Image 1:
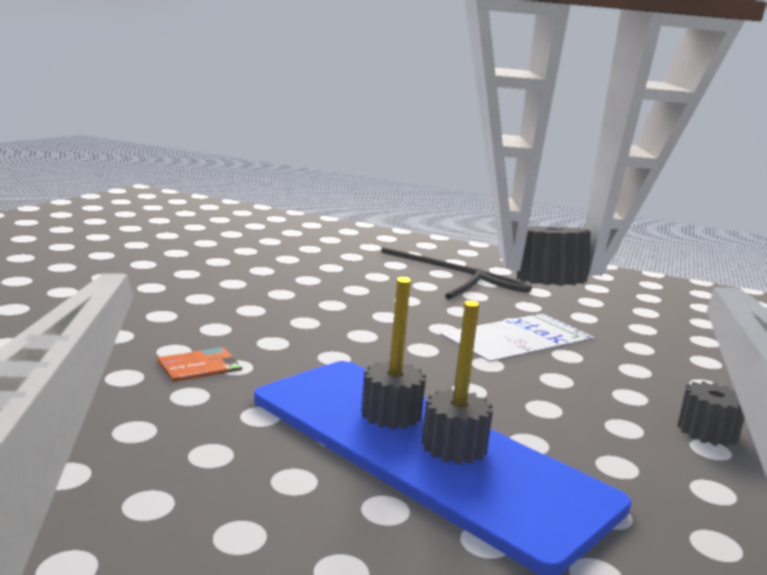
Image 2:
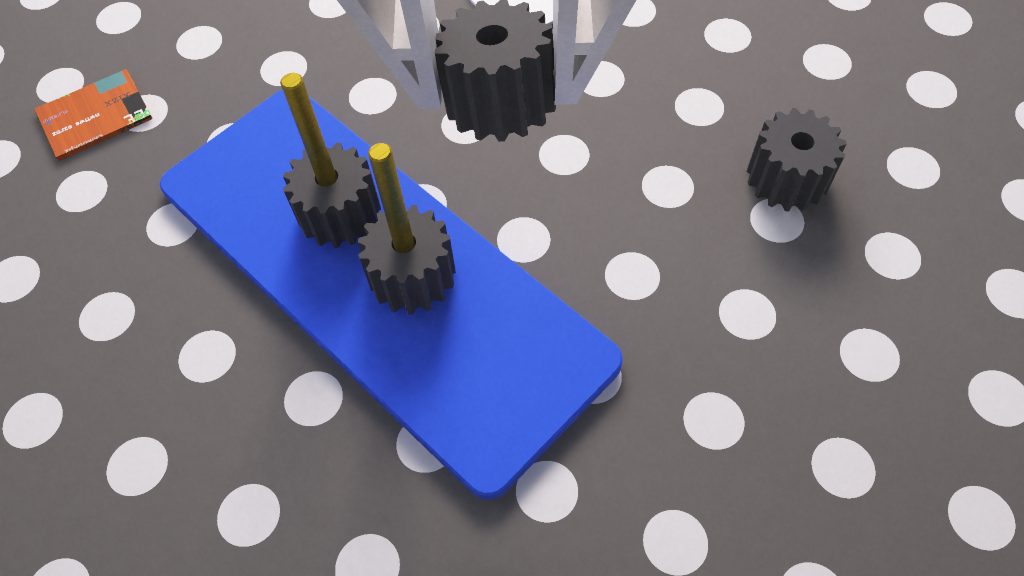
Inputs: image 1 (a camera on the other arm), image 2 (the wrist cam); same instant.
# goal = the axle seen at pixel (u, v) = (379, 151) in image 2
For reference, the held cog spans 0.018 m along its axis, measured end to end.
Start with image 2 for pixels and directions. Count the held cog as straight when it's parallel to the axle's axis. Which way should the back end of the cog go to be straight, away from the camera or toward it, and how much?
Toward the camera, 8 degrees.
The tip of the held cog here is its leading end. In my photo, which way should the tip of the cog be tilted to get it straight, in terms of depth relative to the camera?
Away from the camera
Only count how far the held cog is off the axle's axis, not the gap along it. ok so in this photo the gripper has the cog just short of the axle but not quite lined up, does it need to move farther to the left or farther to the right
farther to the left
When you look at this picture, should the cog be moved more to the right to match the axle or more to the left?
left
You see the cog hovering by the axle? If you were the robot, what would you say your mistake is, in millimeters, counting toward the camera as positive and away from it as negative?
-1.2 mm
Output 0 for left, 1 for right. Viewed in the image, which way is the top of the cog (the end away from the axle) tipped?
0
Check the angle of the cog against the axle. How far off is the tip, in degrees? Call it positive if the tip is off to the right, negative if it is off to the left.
+3°
